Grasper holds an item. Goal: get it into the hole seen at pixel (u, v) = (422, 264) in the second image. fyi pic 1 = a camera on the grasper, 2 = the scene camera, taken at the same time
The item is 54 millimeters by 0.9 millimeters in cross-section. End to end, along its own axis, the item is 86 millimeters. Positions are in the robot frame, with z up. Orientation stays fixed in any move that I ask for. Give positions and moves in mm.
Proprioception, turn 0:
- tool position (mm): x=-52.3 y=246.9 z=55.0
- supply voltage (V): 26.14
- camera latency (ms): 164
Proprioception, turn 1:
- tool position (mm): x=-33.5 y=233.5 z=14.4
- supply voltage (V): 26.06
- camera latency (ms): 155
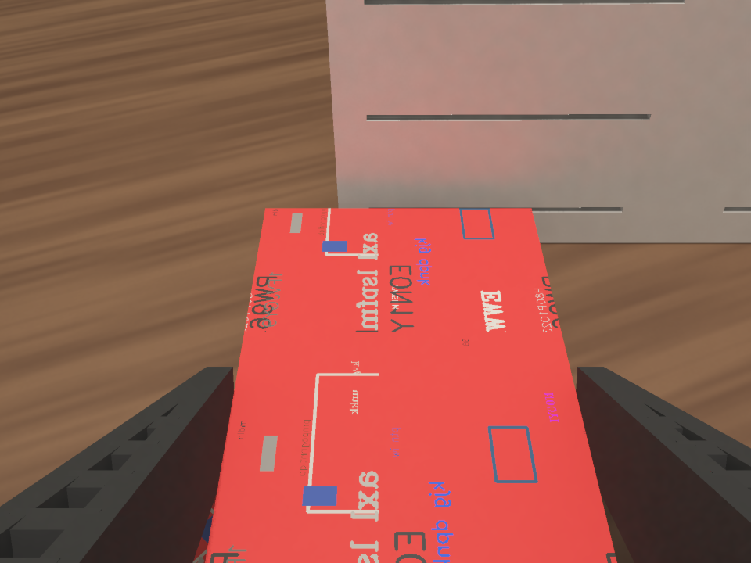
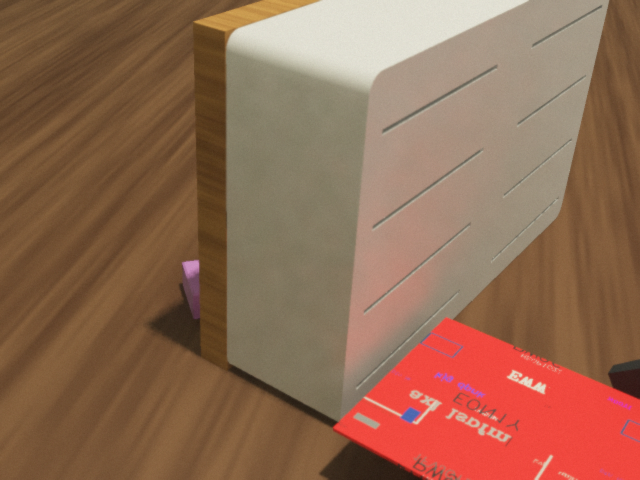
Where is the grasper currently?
x=-33.5 y=233.5 z=14.4
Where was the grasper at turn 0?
x=-52.3 y=246.9 z=55.0
